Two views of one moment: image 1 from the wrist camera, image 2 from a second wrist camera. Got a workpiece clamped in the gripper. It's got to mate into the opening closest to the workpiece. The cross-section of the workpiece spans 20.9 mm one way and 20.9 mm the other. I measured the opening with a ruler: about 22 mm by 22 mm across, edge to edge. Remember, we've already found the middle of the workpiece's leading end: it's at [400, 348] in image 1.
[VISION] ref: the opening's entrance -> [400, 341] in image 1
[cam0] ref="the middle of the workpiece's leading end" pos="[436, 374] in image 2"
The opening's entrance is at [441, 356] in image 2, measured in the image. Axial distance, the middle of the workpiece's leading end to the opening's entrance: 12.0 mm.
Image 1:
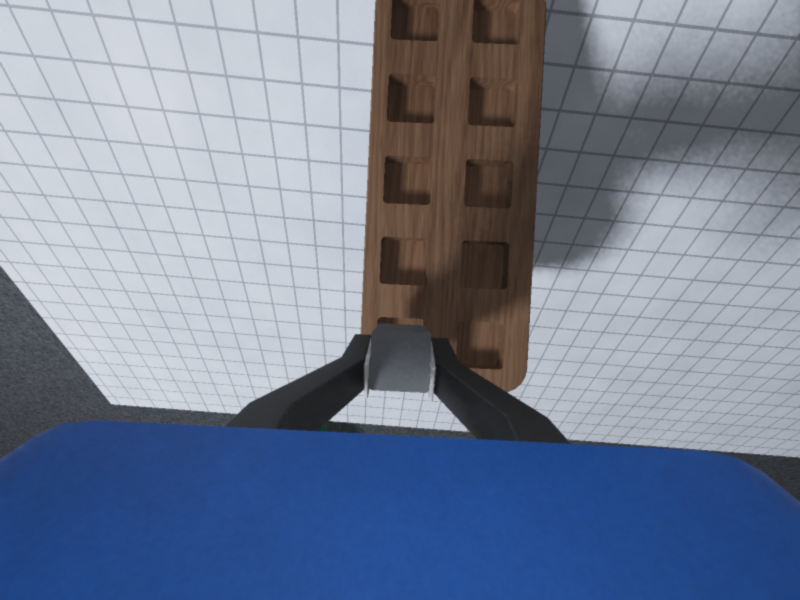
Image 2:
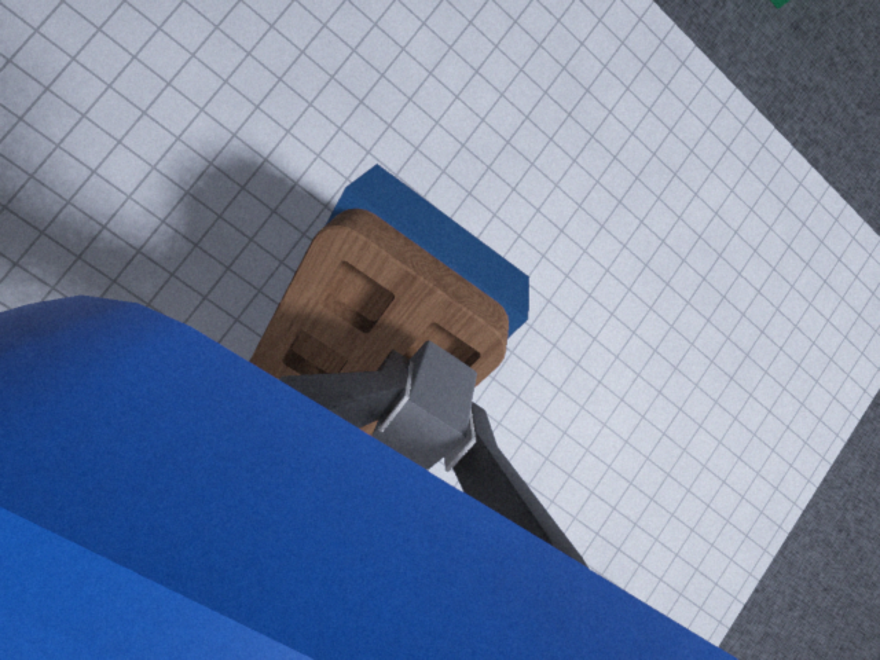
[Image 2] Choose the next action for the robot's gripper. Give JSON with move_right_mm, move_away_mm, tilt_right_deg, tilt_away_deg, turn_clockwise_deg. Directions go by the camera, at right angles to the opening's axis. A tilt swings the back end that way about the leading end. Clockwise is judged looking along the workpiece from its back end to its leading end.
{"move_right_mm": -0.1, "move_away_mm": 1.4, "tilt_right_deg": 0, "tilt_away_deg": 0, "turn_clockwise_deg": 0}
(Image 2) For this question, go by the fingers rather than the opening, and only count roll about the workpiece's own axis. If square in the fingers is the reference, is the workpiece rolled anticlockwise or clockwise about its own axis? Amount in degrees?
0°
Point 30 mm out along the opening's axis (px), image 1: [399, 352]
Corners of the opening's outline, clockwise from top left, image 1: [377, 316], [424, 319], [422, 366], [375, 363]
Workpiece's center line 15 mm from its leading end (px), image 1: [400, 354]
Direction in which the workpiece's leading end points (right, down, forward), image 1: [0.01, -0.02, 1.00]
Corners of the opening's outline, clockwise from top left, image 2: [433, 320], [482, 354], [448, 388], [401, 357]
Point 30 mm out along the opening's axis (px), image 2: [423, 413]
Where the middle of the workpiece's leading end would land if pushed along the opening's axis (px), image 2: [442, 353]
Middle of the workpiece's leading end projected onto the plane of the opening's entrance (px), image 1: [400, 344]
